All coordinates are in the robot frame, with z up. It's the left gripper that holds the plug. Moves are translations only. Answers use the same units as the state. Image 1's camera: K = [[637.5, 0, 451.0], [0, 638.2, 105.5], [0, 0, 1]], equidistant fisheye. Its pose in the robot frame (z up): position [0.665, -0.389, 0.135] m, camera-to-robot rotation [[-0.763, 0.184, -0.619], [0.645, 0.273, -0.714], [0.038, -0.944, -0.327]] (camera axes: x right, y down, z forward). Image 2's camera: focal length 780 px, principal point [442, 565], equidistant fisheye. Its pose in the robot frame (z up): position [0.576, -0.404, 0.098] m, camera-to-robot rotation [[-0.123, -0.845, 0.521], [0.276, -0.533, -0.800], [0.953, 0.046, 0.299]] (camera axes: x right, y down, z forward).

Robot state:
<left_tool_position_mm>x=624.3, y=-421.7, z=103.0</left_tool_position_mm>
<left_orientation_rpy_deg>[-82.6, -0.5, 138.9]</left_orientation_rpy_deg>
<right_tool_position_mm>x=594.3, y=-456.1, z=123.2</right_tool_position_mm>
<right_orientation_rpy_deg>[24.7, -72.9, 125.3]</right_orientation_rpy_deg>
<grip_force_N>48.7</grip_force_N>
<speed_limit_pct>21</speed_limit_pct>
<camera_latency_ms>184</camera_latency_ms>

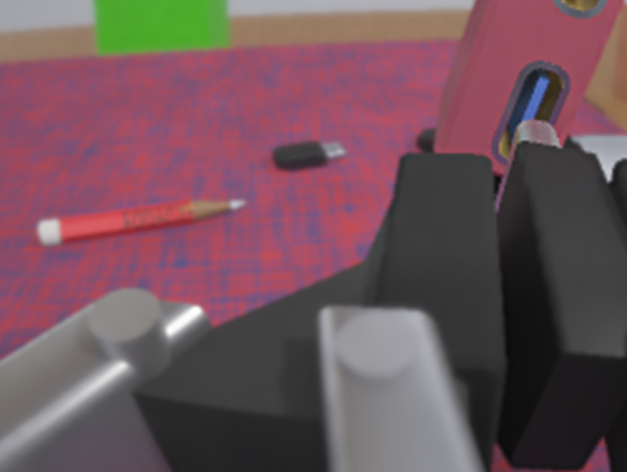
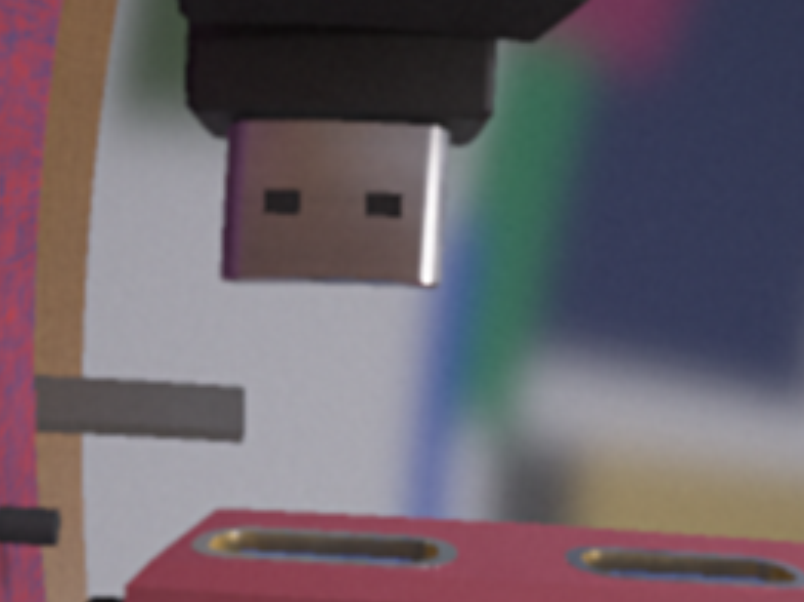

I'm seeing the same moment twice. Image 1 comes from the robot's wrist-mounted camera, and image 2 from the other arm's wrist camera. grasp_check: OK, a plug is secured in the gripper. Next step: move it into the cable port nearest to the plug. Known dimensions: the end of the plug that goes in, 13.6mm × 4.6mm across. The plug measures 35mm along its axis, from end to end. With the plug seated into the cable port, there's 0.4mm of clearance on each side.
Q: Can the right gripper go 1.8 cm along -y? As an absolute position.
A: x=594.3, y=-474.1, z=123.2
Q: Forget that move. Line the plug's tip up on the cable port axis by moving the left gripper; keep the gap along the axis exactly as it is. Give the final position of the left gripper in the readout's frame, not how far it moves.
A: x=622.6, y=-420.2, z=102.8
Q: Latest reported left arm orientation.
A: [-82.6, -0.5, 138.9]
